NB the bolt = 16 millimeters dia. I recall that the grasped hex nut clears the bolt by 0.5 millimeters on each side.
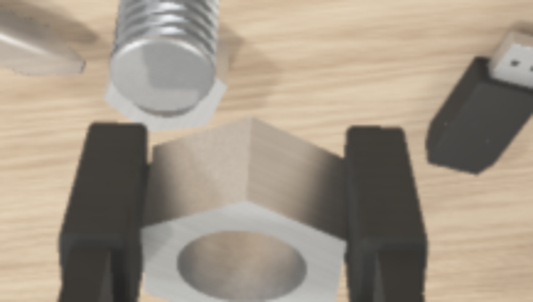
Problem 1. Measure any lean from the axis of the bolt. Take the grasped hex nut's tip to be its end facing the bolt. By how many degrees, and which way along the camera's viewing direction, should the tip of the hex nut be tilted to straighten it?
1.6° away from the camera
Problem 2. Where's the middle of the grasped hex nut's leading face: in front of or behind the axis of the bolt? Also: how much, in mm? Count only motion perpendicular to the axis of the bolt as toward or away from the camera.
0.7 mm behind
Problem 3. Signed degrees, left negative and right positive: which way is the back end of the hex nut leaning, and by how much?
-2.3°
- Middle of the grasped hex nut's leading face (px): (247, 184)
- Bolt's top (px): (162, 77)
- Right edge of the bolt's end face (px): (211, 80)
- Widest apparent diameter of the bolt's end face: 99 px
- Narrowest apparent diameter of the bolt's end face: 68 px
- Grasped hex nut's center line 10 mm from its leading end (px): (243, 244)
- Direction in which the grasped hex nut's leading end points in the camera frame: [0.04, -0.75, 0.66]
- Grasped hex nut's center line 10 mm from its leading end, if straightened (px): (246, 243)
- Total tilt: 2.8°
